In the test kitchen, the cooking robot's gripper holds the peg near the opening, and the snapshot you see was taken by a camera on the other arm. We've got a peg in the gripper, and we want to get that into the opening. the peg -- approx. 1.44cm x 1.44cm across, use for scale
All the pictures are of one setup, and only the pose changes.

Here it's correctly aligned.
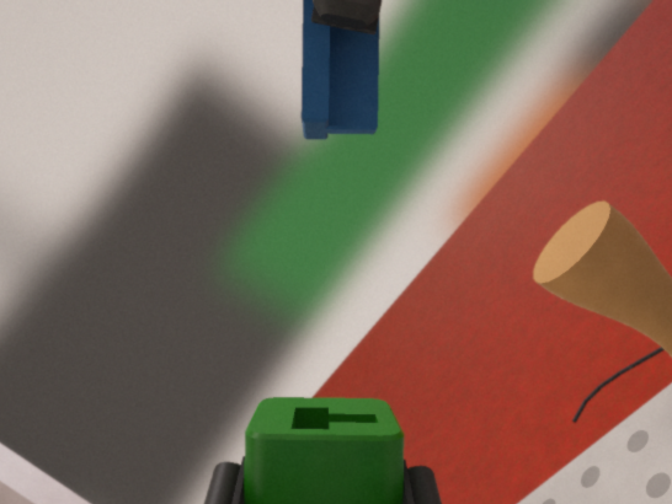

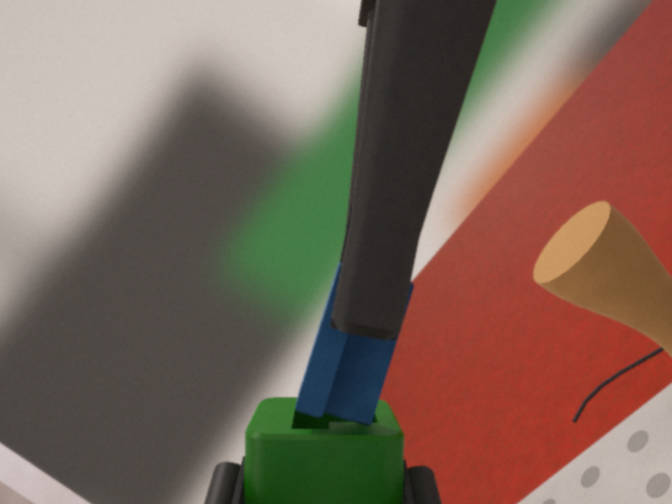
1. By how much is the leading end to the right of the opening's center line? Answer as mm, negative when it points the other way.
-1

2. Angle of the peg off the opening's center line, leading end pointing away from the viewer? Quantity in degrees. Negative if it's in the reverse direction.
-1

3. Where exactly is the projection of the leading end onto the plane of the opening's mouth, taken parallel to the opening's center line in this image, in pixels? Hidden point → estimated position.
(332, 424)

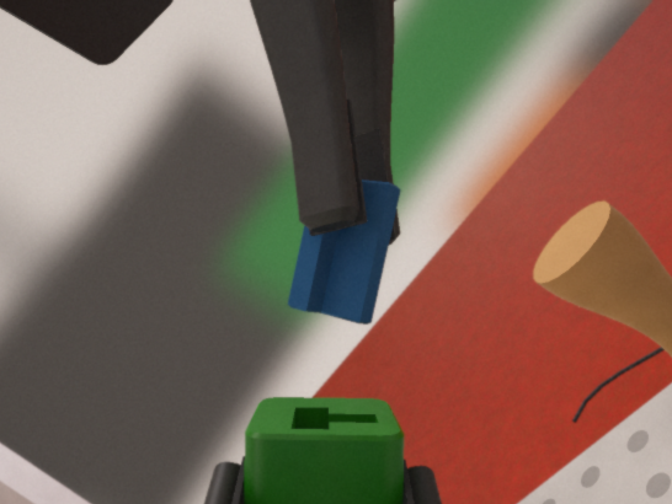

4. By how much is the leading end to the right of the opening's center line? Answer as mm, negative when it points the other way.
0

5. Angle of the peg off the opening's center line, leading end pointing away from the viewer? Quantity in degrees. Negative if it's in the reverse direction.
0

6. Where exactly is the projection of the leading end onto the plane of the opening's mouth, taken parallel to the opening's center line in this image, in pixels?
(334, 412)

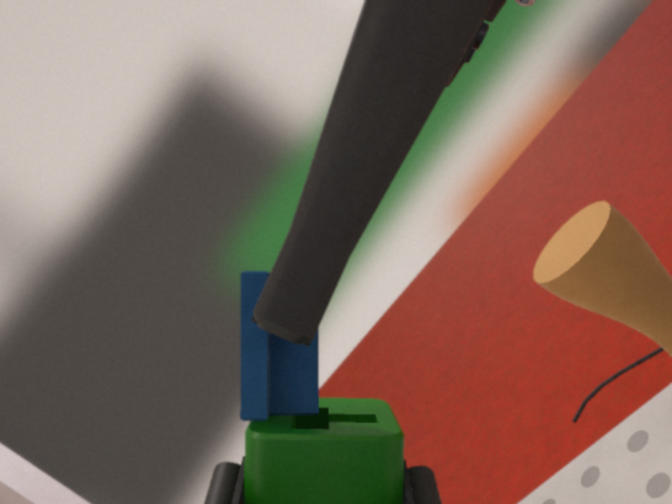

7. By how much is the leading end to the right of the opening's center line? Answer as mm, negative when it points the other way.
-10

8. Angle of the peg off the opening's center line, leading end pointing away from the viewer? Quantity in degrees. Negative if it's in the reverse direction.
-2

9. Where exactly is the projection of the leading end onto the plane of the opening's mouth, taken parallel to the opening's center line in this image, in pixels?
(282, 416)

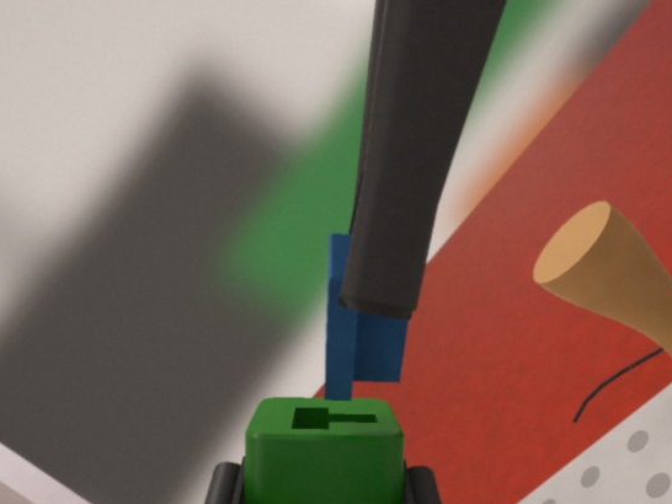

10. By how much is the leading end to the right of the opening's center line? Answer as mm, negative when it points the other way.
5

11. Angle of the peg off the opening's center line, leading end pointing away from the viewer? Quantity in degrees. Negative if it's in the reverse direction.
34

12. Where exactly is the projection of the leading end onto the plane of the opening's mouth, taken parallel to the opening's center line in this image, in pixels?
(360, 418)

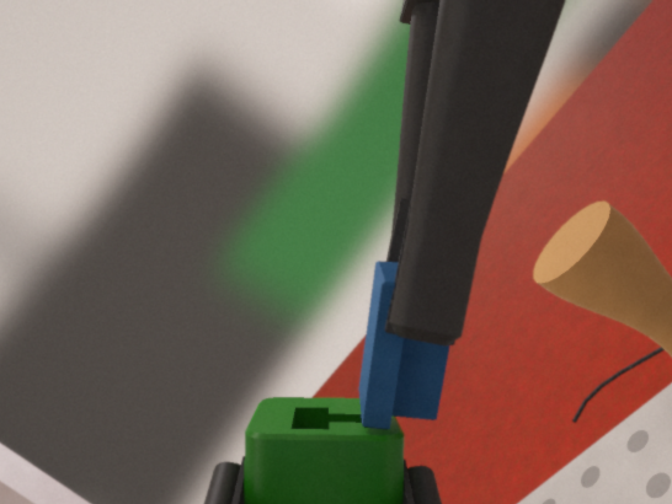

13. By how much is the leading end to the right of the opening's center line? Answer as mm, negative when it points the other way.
12

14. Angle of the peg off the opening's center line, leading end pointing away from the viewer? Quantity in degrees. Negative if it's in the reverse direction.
16

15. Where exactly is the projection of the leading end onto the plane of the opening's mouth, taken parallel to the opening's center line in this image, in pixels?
(397, 421)

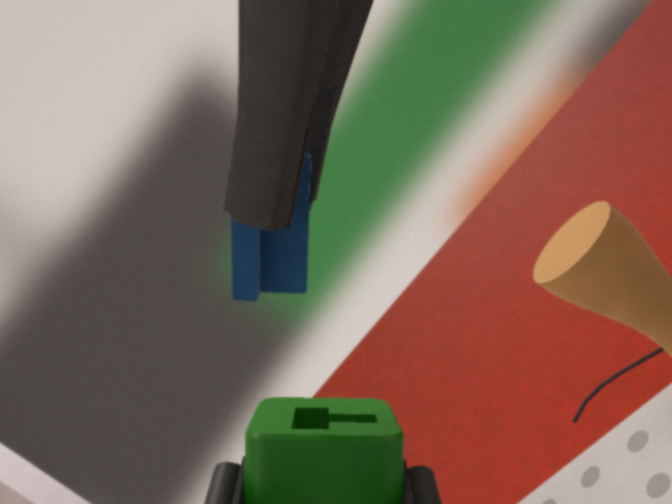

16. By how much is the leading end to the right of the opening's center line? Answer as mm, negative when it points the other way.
-13

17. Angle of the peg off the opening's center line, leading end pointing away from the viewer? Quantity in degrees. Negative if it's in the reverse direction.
18

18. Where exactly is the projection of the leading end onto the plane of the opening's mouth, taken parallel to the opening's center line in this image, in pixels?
(270, 408)

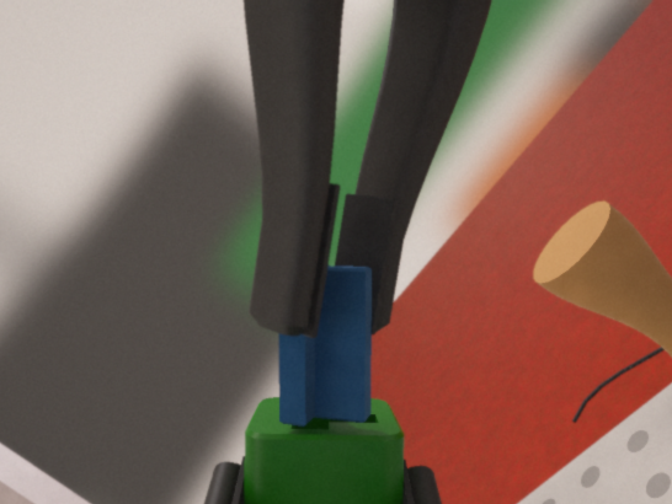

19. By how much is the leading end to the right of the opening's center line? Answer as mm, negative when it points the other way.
-1

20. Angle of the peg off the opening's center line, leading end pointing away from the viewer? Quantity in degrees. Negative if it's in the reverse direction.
5

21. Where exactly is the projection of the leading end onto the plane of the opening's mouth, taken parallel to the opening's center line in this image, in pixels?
(330, 425)
